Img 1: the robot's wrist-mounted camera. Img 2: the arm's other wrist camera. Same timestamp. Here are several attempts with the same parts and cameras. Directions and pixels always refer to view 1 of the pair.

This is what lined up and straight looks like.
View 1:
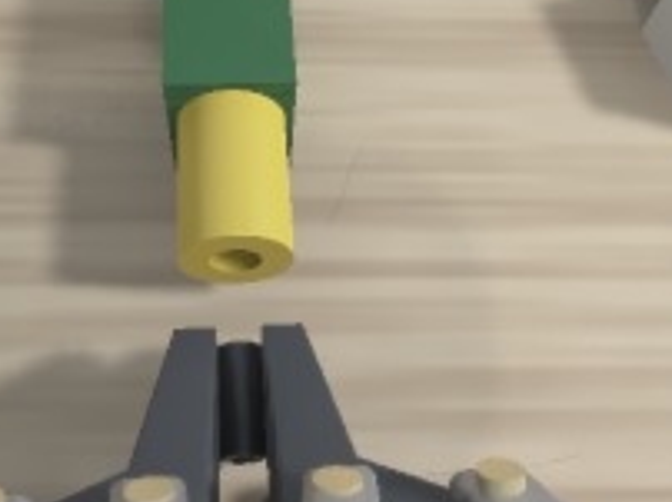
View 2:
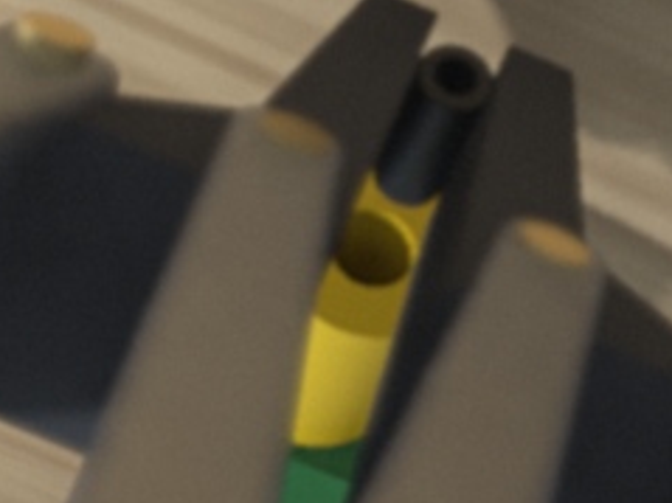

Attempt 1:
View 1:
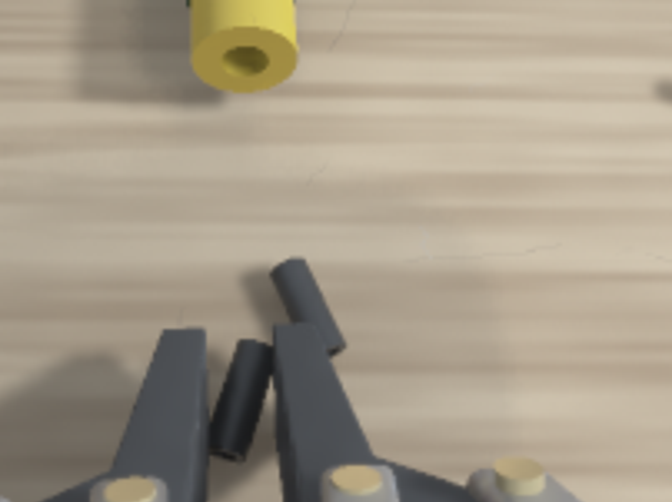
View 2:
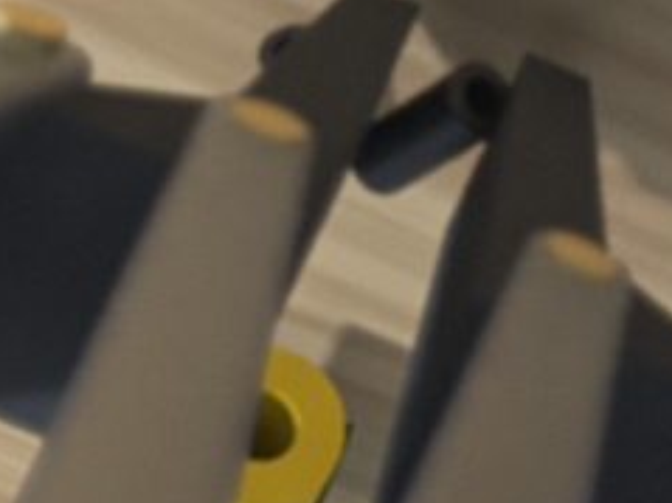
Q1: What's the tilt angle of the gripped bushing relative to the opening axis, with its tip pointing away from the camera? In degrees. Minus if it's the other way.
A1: 1.9
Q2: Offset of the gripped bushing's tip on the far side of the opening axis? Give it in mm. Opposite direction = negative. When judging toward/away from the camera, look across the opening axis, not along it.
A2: 5.0
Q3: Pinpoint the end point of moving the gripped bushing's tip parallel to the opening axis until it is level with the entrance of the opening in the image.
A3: [245, 78]
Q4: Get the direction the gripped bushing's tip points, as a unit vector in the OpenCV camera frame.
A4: [0.27, -0.83, 0.48]
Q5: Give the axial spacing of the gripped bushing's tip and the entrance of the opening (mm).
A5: 51.9 mm

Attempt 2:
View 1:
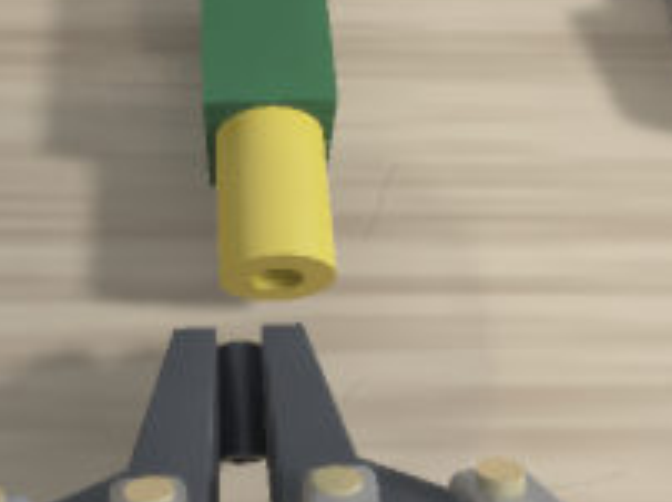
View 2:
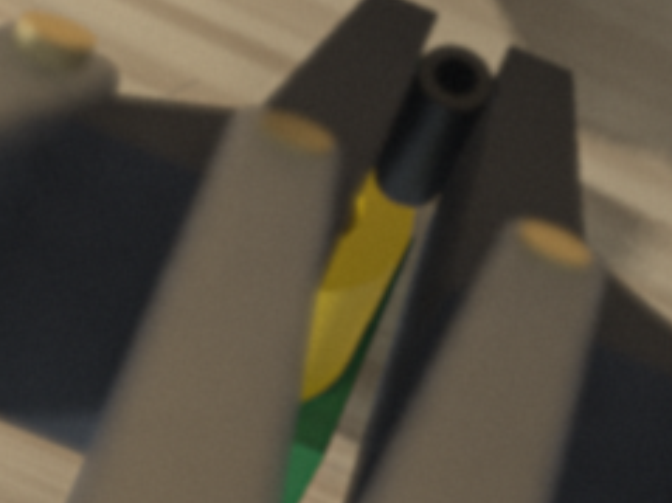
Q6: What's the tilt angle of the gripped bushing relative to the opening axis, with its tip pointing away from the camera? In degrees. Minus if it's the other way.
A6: 0.0
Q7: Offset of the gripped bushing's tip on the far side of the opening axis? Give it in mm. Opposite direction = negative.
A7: -0.5
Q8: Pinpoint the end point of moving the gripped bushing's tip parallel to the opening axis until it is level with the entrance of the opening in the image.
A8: [236, 280]
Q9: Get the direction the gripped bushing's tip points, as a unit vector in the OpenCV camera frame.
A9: [-0.06, -0.88, 0.46]
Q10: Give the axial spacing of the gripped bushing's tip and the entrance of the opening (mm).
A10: 11.4 mm

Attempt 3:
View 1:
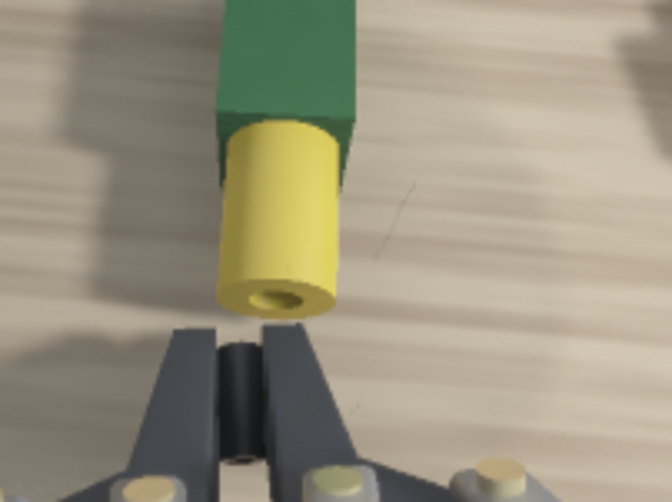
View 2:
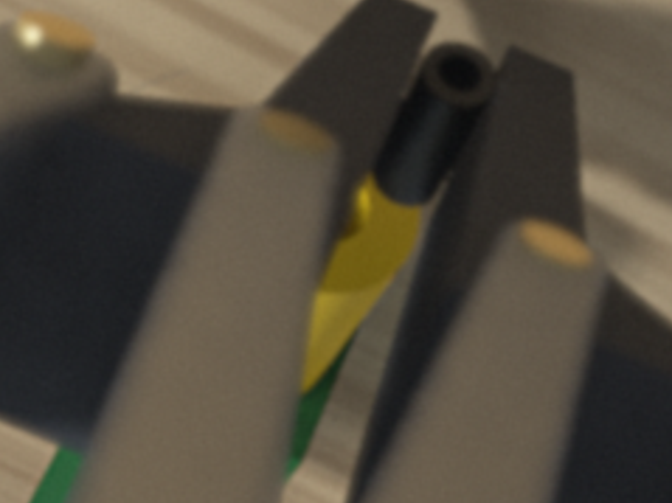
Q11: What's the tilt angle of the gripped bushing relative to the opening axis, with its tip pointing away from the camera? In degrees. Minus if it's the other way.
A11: 0.4
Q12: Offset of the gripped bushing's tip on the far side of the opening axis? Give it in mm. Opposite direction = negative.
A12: 1.6
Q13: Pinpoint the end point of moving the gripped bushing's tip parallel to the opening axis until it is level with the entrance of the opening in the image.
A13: [243, 302]
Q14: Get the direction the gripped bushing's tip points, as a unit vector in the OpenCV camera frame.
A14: [-0.04, -0.90, 0.43]
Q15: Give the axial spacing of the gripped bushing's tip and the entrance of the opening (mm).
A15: 7.5 mm

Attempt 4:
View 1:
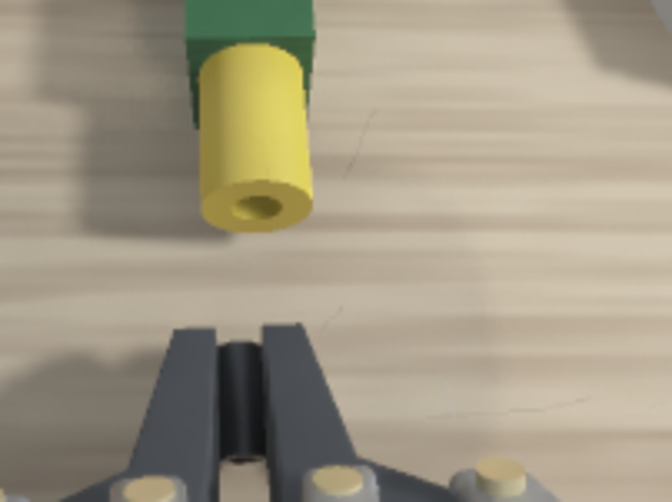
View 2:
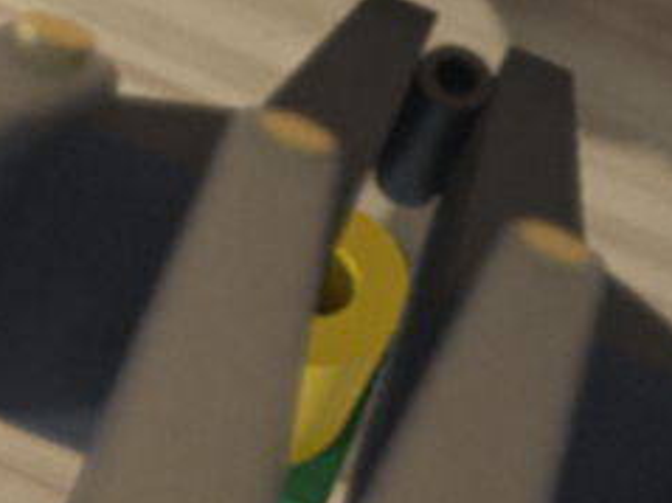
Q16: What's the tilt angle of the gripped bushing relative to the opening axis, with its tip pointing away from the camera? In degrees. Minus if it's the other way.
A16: 0.0
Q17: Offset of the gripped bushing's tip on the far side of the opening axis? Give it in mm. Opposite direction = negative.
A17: 0.3
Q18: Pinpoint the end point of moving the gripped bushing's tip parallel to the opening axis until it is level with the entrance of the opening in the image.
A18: [234, 210]
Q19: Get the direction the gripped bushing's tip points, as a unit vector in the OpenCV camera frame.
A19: [-0.06, -0.88, 0.46]
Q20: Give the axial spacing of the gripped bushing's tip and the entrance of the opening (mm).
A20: 24.3 mm

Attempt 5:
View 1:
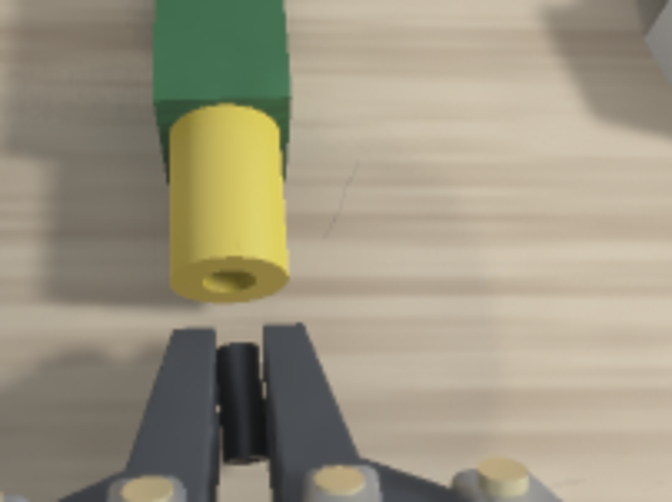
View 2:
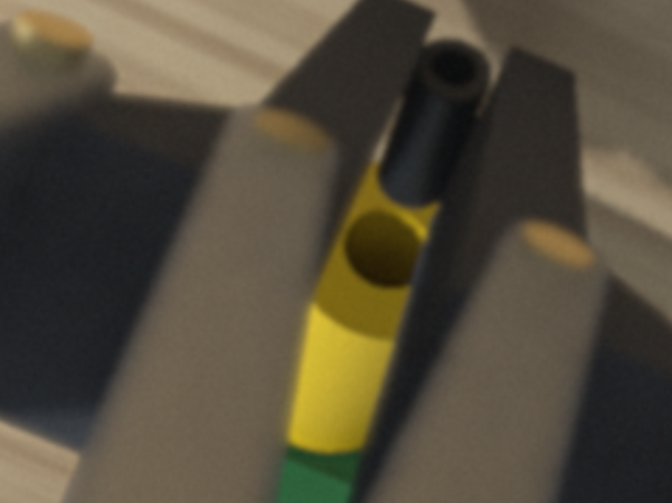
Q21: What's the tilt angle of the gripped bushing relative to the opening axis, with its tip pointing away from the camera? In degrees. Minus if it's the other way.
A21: -2.6
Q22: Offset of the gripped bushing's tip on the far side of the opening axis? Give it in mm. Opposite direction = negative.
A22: 1.7
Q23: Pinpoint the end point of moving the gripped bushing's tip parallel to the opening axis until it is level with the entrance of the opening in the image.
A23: [234, 285]
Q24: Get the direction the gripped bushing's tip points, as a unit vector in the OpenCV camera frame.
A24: [-0.11, -0.90, 0.41]
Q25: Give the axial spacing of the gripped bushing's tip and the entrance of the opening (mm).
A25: 10.6 mm
